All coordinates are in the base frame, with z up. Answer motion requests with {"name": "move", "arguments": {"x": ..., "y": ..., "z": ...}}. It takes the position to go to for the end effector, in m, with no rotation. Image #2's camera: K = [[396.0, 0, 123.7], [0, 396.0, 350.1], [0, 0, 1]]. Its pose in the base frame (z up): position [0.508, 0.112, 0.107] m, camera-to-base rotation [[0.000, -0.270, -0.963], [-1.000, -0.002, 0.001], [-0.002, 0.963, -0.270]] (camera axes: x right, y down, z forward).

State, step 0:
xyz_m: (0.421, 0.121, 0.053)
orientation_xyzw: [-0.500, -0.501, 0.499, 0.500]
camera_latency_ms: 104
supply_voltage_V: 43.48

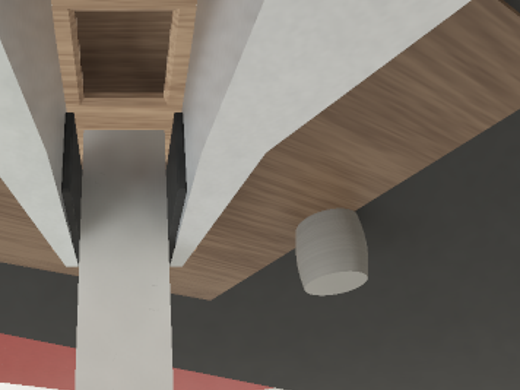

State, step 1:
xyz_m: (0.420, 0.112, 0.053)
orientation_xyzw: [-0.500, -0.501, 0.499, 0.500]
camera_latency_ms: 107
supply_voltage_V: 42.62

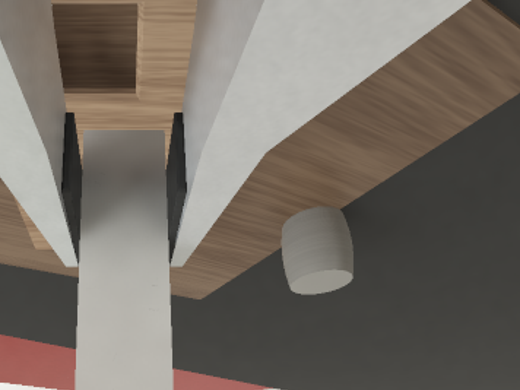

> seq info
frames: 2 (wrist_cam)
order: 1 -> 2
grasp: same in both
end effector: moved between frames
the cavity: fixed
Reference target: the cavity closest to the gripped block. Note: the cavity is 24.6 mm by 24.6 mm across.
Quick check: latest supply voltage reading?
42.62 V
